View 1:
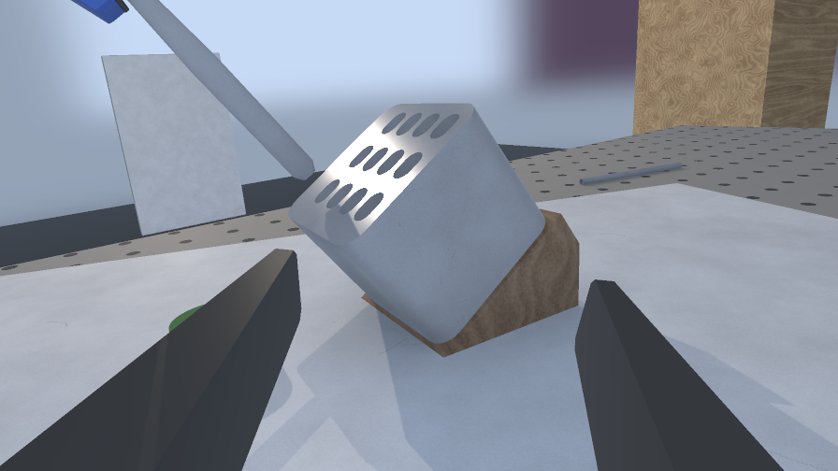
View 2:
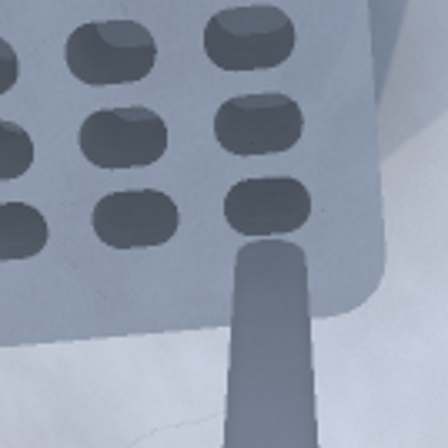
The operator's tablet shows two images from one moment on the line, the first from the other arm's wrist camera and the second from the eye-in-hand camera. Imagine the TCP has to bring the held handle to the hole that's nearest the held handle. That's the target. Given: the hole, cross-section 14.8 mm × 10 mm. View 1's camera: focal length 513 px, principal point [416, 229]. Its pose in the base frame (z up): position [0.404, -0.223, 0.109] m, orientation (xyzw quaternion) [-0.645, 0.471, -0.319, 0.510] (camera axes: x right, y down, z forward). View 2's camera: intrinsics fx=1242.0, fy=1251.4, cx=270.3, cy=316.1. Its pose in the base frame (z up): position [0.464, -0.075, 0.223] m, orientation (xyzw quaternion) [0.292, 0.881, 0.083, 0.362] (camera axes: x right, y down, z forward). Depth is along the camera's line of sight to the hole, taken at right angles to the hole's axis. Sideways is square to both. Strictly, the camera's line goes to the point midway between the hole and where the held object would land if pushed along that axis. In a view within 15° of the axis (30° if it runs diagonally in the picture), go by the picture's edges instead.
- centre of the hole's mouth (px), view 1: [327, 191]
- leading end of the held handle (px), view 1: [309, 175]
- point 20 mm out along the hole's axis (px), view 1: [297, 158]
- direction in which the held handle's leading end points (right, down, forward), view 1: [0.59, 0.67, 0.45]
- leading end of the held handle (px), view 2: [270, 250]
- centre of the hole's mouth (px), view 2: [267, 206]
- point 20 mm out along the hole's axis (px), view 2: [265, 244]
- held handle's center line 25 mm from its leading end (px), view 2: [270, 318]
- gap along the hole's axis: 9.5 mm
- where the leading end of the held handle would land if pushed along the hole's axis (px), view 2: [271, 232]
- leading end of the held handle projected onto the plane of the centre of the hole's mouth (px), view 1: [323, 190]
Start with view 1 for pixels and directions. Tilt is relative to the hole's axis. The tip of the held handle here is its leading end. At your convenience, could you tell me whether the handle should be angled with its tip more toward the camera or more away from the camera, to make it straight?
Away
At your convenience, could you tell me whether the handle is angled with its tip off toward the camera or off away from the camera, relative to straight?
Toward
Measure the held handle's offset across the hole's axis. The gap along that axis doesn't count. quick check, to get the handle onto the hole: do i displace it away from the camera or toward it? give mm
toward the camera, 4.5 mm
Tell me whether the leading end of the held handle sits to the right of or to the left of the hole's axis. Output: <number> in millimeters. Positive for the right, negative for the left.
-1.0
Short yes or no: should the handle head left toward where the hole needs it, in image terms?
No
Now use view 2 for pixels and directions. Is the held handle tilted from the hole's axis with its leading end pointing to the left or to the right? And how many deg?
1 degree left
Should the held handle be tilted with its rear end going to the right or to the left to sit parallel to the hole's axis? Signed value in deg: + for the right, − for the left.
-1
